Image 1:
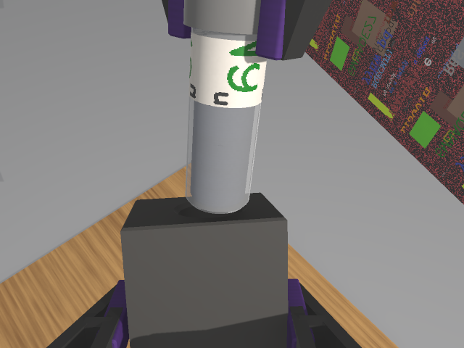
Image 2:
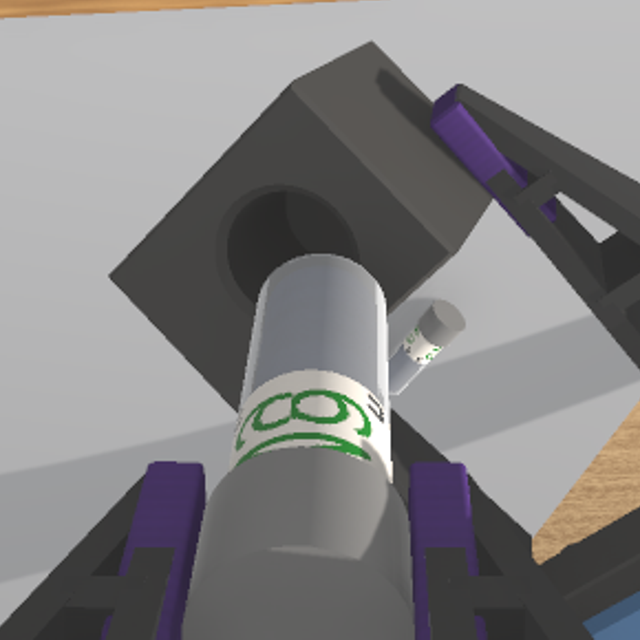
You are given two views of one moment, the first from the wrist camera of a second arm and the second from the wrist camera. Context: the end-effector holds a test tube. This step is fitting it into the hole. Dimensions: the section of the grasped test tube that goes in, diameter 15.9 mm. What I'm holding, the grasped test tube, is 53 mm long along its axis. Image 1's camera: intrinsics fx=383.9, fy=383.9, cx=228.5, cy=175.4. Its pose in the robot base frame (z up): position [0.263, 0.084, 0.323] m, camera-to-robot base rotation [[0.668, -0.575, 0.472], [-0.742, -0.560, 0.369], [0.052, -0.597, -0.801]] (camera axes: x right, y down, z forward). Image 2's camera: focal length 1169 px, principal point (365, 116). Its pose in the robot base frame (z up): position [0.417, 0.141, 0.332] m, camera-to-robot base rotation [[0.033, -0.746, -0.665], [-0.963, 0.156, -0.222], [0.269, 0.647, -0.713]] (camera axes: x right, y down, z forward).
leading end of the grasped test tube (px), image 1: (217, 198)
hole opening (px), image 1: (210, 207)
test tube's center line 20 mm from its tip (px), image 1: (223, 122)
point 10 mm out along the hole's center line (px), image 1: (209, 170)
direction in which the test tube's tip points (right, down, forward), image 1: [-0.08, 0.89, 0.46]
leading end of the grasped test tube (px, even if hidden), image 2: (322, 306)
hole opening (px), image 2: (286, 259)
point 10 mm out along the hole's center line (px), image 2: (257, 285)
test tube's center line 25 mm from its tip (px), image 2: (313, 430)
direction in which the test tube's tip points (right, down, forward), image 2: [0.00, -0.36, 0.93]
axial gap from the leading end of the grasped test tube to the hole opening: 4.2 mm
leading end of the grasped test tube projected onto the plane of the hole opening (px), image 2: (332, 294)
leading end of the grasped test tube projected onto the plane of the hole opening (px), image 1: (217, 214)

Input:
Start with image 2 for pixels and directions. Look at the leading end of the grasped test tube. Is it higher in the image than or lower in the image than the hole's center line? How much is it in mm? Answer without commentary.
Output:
4.1 mm lower

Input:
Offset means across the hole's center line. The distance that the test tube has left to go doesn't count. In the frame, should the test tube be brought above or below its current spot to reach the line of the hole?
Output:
Above

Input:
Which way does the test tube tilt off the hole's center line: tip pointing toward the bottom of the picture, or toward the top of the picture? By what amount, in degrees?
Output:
9° up

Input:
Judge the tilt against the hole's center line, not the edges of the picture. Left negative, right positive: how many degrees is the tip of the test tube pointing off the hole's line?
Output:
-16°

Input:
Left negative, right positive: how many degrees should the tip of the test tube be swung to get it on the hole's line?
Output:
16°

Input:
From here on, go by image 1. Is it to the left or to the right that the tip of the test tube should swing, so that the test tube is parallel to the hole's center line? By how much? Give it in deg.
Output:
6° right

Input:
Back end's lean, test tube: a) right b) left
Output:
a
